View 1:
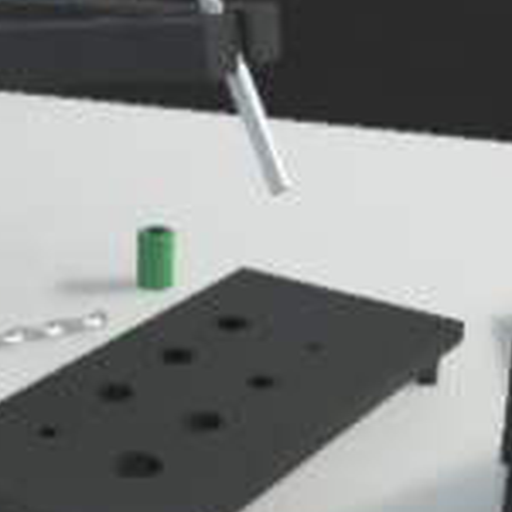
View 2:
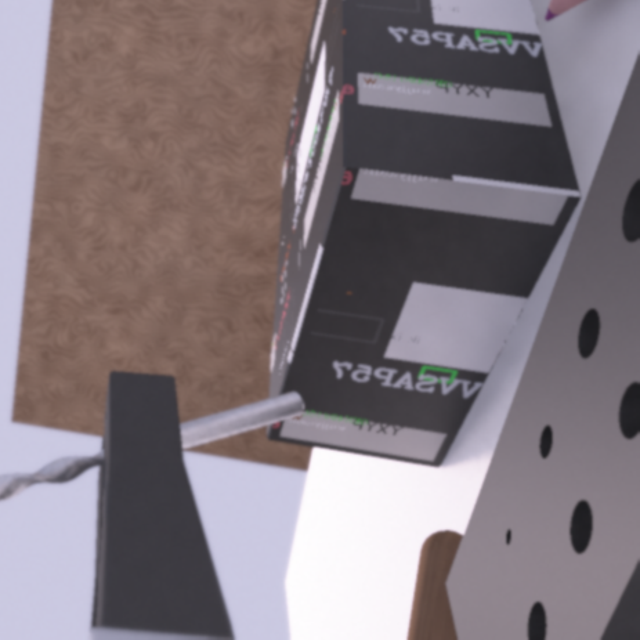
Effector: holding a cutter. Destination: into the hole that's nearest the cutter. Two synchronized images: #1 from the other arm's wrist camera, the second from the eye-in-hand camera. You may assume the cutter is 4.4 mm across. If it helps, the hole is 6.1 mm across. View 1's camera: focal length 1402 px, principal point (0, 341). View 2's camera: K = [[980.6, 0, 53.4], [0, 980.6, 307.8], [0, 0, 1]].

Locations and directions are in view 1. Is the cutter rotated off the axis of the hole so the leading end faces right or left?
Right

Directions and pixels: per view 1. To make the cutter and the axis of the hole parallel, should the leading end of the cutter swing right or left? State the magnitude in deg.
Left, 23°

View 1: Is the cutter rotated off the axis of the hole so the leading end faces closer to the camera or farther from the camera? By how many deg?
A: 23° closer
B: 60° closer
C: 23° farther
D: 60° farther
A

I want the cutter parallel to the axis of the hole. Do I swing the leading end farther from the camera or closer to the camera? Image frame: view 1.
Farther

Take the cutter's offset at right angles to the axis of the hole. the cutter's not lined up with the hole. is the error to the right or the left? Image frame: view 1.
to the right

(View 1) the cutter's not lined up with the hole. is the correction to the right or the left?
to the left
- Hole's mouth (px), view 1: (261, 382)
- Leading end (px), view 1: (281, 192)
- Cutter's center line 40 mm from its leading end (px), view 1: (211, 8)
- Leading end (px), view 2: (298, 402)
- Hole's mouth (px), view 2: (546, 441)
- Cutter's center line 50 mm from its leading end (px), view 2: (44, 475)
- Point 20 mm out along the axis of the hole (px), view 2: (429, 423)
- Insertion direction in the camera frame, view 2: [0.98, 0.15, -0.13]
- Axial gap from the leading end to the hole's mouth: 43 mm
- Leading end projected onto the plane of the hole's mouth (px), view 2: (540, 441)
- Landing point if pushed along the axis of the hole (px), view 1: (274, 382)
